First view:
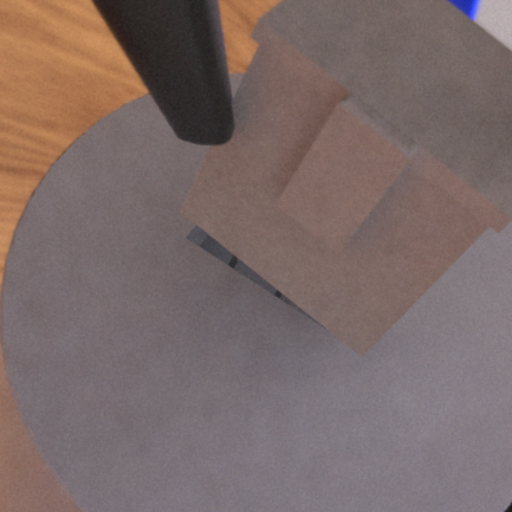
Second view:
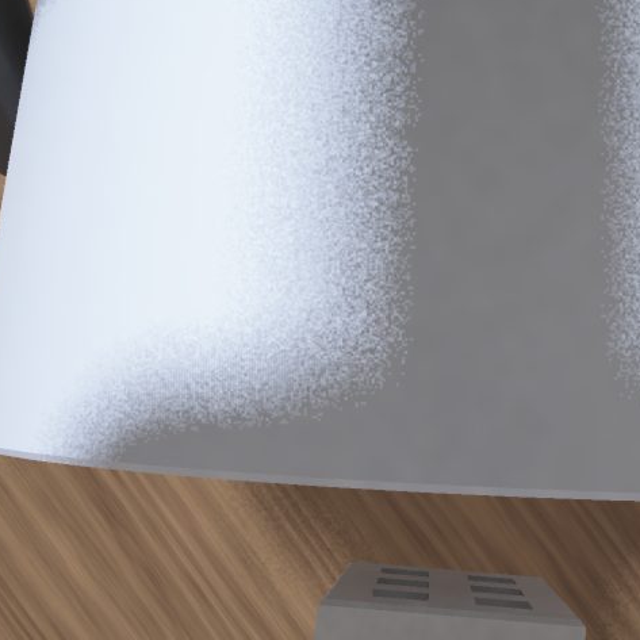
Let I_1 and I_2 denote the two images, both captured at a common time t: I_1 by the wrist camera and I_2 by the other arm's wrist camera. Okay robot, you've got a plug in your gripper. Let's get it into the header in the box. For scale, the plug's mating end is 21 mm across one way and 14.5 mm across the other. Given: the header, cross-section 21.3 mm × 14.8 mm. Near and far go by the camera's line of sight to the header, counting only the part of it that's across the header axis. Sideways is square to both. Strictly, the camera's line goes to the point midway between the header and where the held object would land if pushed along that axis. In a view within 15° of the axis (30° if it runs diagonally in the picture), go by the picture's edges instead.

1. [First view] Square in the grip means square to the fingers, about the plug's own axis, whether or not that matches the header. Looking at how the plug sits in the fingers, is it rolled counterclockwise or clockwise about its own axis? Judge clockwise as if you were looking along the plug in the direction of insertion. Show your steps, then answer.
Across its leading end, its midline runs from (227, 166) to (398, 303)
Square in the fingers, that would run from (205, 205) to (411, 262)
So it's rolled about 27° clockwise
So: Clockwise
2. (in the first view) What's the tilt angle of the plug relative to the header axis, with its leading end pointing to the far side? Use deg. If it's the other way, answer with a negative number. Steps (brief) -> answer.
Leading end at (312, 234)
20 mm back along its center line: (397, 114)
If it were straight, that would be at (383, 112)
The difference has a component of 5.8 px to the far side
At about 9.15 px/mm, that's 5.8 / 9.15 = 0.6 mm
Its tail end leans asin(0.6 / 20) = 2° that way, so its leading end points to the near side
So: -2
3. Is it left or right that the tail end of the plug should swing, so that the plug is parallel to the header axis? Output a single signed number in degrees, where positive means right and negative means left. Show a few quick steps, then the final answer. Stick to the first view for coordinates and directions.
Leading end at (312, 234)
20 mm back along its center line: (397, 114)
If it were straight, that would be at (383, 112)
The difference has a component of 13.4 px right
At about 12.49 px/mm, that's 13.4 / 12.49 = 1.1 mm
Its tail end leans asin(1.1 / 20) = 3° that way, so its leading end points left
So: -3
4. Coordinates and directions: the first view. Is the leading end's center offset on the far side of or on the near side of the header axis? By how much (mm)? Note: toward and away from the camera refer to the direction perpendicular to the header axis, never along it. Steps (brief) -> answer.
The first view: leading end at (312, 234), header at (310, 243)
The second view: leading end at (449, 586), header at (392, 450)
Let g be the gap along the axis, d the offset away from the first view's camera, and s the offset to the right in the first view
s ≈ -0.3 mm
In the first view it looks 0.8 mm out along the axis: 0.55 g + 0.84 d = 0.8
In the second view it looks 8.1 mm out along the axis: 1.0 g - 0.01 d + 0.04 s = 8.1
Solving: g = 8.1 mm, d = -4.3 mm
So: 4.3 mm to the near side
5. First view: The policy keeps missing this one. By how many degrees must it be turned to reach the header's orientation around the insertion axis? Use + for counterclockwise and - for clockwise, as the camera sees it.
5°
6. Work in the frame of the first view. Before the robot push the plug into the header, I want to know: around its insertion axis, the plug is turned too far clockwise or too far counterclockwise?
Too far clockwise
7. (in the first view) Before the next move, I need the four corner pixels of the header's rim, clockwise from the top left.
(262, 145), (422, 249), (363, 353), (185, 237)
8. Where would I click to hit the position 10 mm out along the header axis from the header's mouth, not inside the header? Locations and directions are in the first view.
(339, 194)
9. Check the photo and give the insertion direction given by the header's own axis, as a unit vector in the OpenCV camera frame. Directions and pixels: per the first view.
[-0.37, 0.59, 0.72]
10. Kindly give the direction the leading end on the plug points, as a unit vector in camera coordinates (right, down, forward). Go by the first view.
[-0.43, 0.58, 0.69]
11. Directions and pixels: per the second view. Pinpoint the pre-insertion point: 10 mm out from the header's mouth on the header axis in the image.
(379, 614)
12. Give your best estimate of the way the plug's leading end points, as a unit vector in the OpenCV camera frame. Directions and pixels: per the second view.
[0.08, -0.95, 0.29]
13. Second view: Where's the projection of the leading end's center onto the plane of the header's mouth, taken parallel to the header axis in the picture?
(457, 454)
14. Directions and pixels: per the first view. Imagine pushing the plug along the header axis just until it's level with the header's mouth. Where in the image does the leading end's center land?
(290, 273)
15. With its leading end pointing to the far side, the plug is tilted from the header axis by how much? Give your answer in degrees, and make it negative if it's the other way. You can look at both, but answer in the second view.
3
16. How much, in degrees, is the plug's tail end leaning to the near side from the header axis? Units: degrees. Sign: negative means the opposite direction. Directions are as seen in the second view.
3
